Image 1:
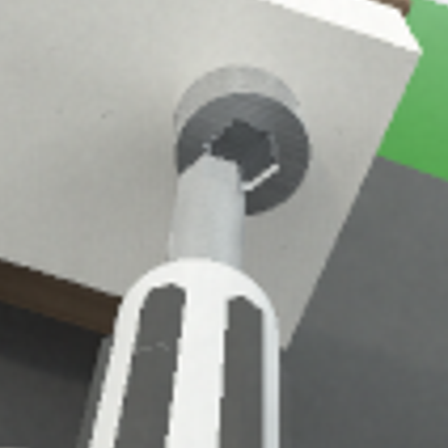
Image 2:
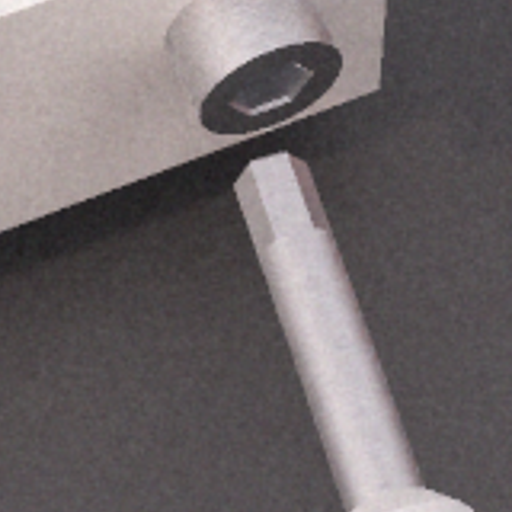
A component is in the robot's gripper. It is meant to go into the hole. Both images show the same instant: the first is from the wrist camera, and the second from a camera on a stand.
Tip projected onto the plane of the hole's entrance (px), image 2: (239,108)
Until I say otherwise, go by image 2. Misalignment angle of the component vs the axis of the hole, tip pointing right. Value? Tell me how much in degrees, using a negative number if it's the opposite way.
5
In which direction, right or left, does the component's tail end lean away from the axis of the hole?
Left
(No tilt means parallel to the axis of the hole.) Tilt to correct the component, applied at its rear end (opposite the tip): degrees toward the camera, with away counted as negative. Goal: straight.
-4°
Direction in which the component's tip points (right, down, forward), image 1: [0.12, -0.30, 0.95]
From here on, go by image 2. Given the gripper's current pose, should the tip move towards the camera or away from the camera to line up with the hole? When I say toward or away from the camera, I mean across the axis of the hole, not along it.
Towards
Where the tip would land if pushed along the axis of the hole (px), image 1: (209,157)
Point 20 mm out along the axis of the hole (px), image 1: (254,225)
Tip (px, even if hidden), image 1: (212,184)
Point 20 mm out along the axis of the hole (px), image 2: (348,245)
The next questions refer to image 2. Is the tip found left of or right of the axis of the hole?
Left
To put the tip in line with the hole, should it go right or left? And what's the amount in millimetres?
4 mm right
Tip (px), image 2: (268,170)
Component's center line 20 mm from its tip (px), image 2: (327,334)
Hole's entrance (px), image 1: (242,155)
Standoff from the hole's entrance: 8 mm
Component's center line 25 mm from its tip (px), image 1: (204,263)
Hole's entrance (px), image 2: (271,89)
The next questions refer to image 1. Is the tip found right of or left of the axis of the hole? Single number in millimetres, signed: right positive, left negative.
-4
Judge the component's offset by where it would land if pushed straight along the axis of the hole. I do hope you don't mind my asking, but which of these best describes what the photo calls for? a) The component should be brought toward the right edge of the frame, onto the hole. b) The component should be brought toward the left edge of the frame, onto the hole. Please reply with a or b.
a
